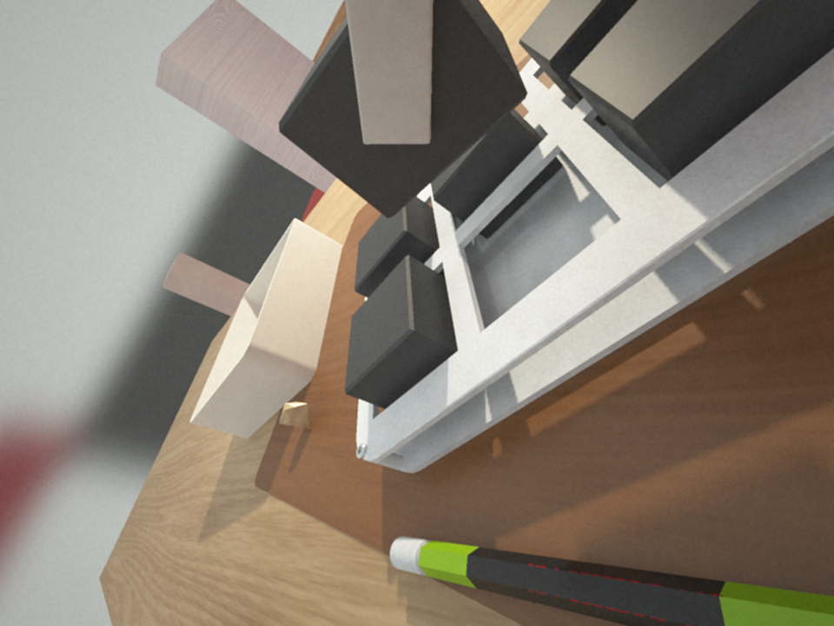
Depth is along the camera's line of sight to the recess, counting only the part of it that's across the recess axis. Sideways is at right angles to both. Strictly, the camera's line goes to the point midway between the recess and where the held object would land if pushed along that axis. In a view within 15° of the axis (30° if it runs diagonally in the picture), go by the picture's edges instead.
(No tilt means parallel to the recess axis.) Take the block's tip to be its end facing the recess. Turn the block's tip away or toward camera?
toward

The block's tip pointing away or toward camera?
away

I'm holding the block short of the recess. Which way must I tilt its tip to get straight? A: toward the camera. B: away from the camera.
A

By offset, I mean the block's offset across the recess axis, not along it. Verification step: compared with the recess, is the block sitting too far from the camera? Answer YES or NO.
NO

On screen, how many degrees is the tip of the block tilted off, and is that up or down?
6°, down

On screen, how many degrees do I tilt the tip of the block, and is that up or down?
6°, up

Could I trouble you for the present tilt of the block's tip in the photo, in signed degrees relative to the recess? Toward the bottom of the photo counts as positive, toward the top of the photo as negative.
+6°

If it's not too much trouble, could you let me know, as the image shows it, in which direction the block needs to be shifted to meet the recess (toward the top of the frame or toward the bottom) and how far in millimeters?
Toward the bottom of the frame, 10 mm

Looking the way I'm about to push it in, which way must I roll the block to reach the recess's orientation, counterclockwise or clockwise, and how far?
Counterclockwise, 7°.
